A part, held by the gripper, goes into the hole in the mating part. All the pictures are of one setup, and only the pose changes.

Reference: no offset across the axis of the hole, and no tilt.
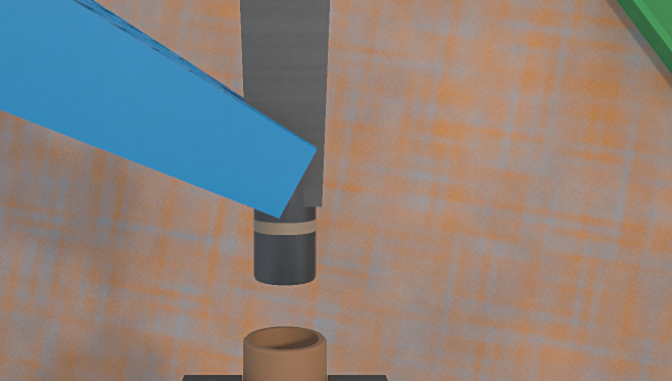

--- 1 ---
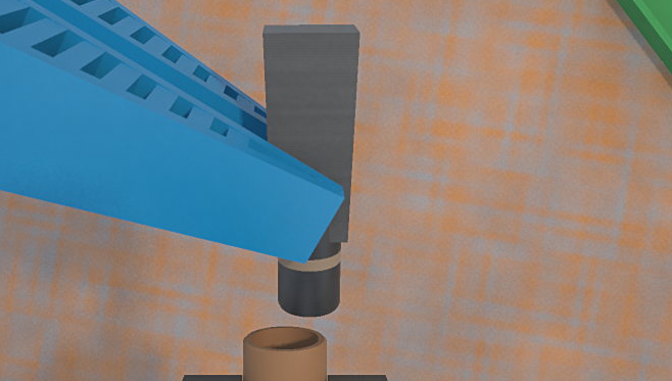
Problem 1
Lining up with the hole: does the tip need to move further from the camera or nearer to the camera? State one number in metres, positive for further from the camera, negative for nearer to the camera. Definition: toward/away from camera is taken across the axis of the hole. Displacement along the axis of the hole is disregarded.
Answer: -0.0003
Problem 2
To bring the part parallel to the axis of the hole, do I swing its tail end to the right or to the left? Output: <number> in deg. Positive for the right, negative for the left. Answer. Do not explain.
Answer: 0.1
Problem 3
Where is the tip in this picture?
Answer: [308, 303]
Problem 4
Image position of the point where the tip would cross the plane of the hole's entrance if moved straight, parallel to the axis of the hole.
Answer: [308, 337]

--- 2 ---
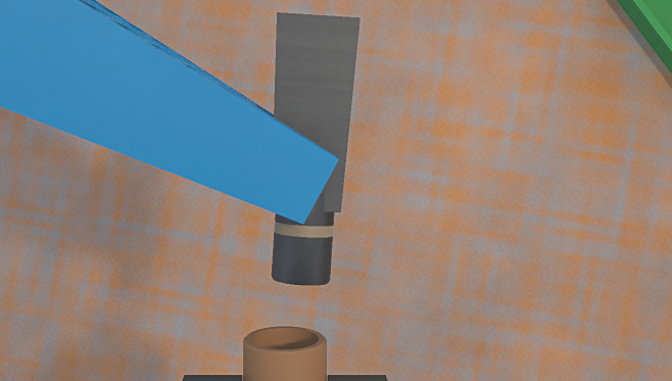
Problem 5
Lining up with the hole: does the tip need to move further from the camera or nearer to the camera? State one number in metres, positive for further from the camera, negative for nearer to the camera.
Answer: -0.0063
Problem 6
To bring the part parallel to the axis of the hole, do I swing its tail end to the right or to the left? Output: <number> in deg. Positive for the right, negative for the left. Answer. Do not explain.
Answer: -3.6
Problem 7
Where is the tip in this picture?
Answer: [300, 280]
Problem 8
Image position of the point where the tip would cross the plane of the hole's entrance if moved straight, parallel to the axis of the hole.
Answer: [300, 326]

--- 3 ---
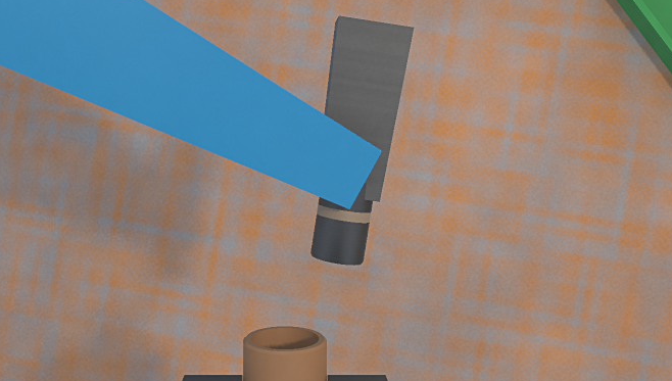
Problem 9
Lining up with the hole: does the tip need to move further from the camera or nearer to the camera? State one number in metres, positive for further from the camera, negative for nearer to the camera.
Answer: -0.0207
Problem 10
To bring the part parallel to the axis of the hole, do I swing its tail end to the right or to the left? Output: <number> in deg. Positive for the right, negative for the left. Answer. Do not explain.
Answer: -8.6
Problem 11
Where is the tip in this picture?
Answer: [336, 259]
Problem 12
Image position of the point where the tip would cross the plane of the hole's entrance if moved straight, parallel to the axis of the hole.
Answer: [336, 304]

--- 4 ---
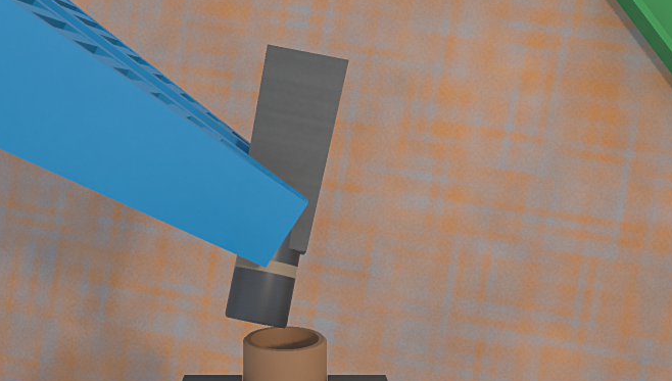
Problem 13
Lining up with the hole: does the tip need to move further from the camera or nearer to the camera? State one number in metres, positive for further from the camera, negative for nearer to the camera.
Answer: 0.0023
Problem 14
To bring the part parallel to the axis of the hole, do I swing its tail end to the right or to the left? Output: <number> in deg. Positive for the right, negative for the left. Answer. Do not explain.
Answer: -11.2
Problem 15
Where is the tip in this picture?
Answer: [255, 322]
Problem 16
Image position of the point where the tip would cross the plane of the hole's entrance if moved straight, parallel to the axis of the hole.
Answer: [255, 342]

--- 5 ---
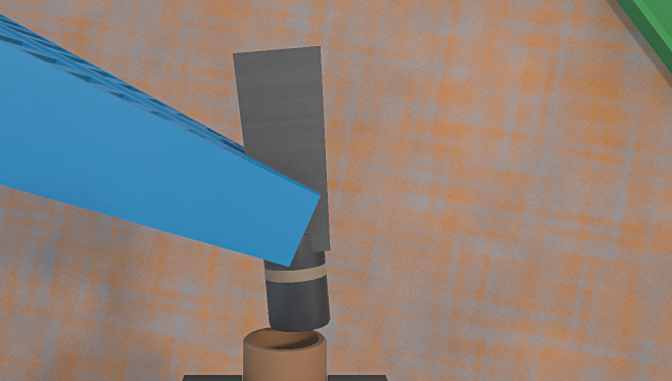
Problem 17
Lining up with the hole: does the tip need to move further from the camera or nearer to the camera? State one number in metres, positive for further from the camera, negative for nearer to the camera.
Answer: -0.0009
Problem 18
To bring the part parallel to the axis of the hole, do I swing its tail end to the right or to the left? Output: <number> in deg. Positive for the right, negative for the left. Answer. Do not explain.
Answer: 4.9
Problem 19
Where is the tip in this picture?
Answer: [299, 323]
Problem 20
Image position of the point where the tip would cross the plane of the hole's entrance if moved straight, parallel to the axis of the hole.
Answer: [299, 336]

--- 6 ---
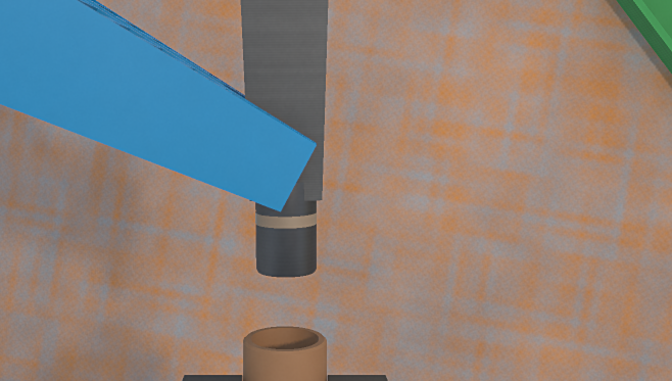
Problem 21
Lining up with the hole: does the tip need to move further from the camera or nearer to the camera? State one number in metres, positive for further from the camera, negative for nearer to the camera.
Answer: -0.0033
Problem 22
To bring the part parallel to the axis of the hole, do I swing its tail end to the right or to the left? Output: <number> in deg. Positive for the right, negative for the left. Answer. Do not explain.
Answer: 0.4
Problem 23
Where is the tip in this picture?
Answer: [286, 270]
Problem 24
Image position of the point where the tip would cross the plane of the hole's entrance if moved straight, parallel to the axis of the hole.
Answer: [286, 331]

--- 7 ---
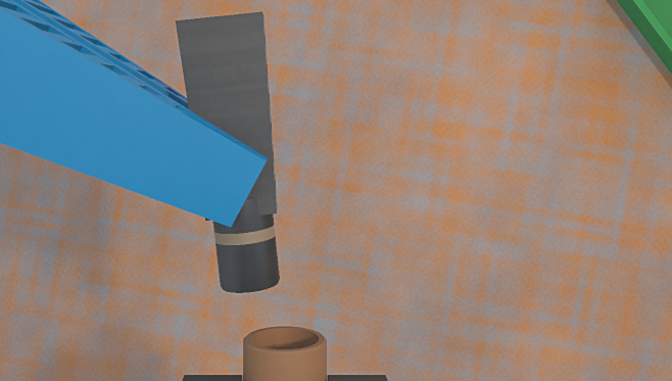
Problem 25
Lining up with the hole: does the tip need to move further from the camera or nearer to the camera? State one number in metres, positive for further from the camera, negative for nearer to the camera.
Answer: -0.0047
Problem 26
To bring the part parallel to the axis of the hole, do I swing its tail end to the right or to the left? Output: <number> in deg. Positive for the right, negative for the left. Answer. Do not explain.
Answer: 5.9
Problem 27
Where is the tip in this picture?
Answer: [250, 284]
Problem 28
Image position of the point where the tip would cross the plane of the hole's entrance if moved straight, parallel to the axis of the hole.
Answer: [250, 329]
